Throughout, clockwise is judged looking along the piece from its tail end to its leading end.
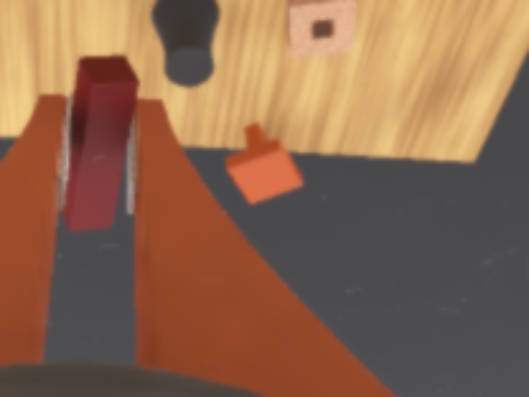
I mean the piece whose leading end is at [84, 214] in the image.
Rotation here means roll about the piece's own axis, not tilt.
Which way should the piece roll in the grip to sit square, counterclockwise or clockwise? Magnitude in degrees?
18° clockwise
